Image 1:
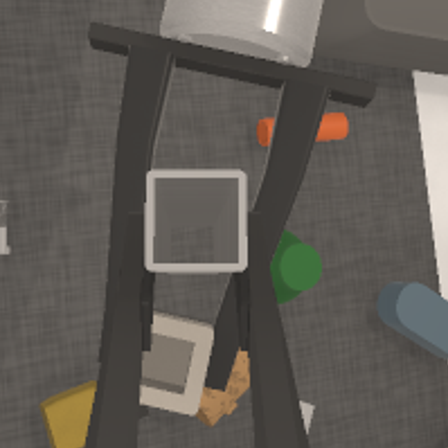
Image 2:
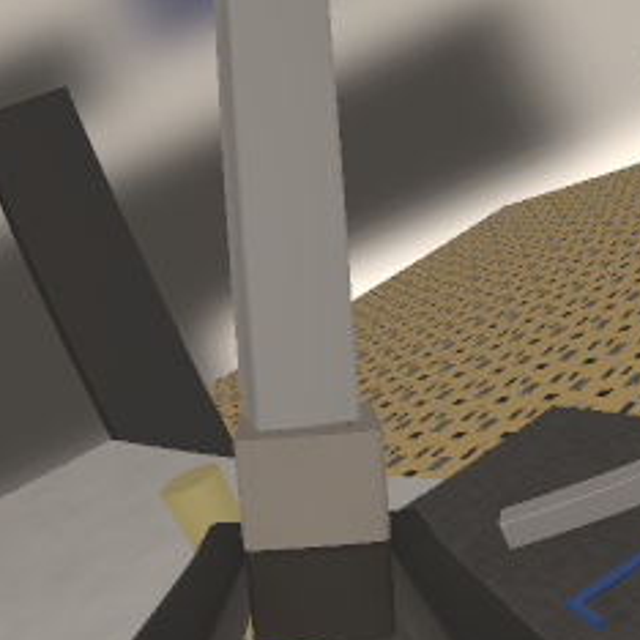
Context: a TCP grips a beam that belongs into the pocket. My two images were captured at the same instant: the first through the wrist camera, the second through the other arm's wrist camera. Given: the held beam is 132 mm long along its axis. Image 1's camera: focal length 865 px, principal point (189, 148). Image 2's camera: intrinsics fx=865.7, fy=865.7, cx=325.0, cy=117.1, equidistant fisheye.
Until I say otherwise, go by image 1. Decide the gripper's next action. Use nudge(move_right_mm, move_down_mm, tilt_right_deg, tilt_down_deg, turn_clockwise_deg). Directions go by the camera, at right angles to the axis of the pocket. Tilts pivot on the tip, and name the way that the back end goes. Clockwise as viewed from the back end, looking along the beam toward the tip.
nudge(-8.8, 34.3, 0, 0, 13)
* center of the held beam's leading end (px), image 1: (192, 247)
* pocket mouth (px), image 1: (163, 362)
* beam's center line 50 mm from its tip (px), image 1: (193, 241)
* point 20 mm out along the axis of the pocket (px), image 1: (161, 370)
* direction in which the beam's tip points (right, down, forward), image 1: [0.00, 0.14, 0.99]
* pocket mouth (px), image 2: (307, 419)
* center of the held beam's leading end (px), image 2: (299, 415)
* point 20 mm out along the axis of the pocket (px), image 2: (299, 316)
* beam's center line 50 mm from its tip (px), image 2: (274, 79)
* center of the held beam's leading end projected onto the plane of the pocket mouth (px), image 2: (303, 471)
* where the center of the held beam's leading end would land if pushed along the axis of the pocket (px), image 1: (192, 248)
